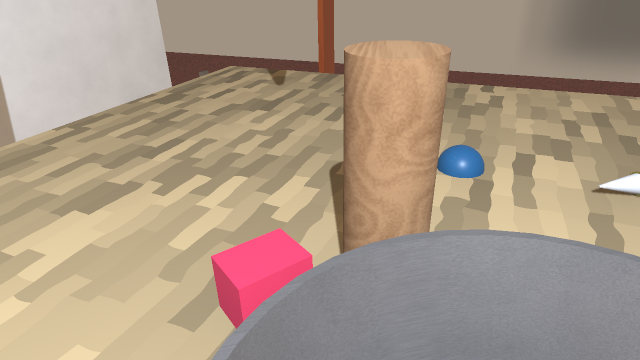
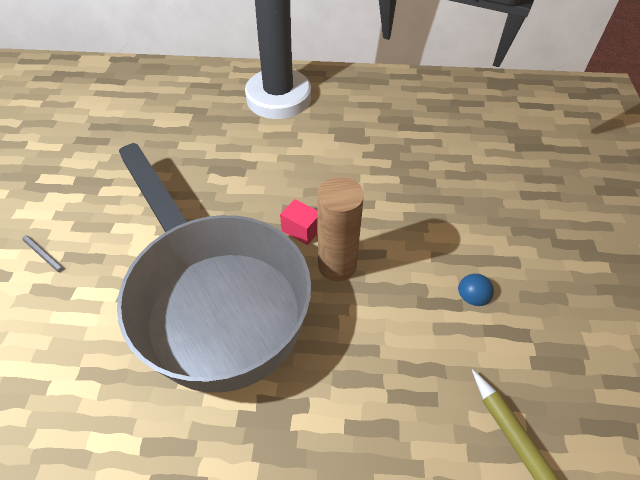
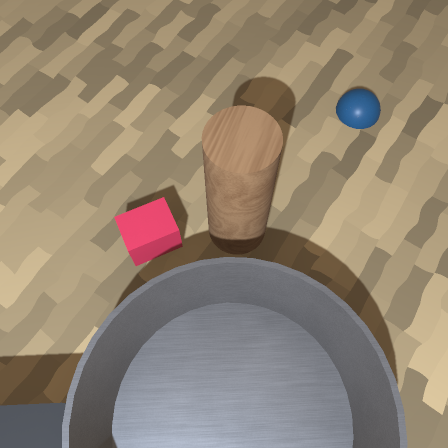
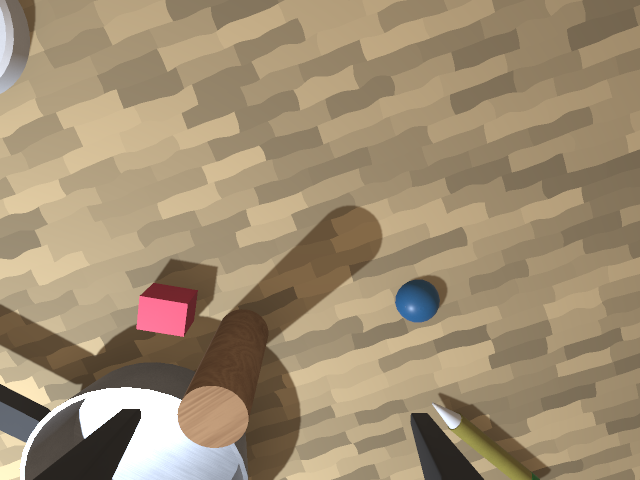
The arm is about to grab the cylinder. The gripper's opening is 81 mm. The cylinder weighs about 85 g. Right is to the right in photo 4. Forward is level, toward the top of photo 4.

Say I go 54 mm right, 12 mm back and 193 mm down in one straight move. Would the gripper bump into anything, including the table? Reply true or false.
false
